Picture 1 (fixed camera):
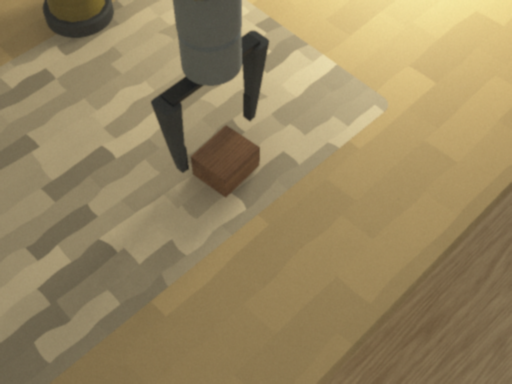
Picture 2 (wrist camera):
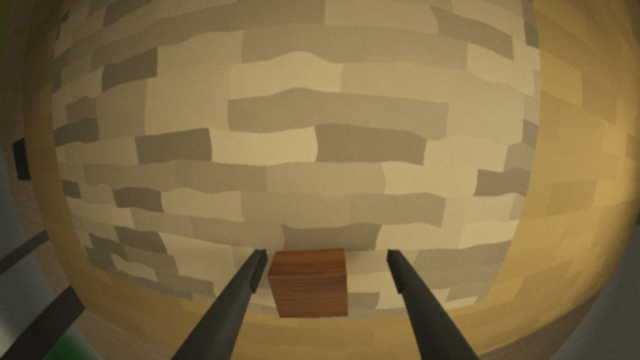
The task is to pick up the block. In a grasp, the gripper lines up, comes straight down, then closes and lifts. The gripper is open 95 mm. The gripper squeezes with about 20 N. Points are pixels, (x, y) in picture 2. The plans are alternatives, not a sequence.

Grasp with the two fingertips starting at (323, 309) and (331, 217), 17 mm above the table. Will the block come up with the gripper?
Yes.

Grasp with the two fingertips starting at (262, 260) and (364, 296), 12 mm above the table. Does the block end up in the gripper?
Yes

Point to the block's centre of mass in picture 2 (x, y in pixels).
(311, 284)
